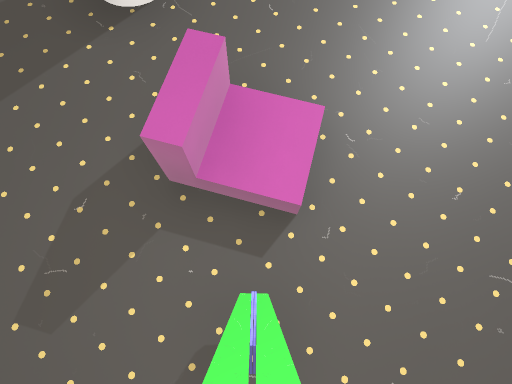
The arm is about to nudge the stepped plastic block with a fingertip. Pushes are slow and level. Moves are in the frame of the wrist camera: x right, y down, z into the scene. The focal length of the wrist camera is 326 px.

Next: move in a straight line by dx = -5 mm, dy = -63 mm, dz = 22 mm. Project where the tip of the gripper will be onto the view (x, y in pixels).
(245, 164)

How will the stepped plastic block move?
It slides, and turns counterclockwise by about 10° (seen from above).

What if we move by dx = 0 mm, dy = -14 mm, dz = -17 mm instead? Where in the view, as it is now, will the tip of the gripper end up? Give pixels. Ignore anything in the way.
(253, 283)

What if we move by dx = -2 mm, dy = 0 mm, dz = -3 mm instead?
(248, 305)
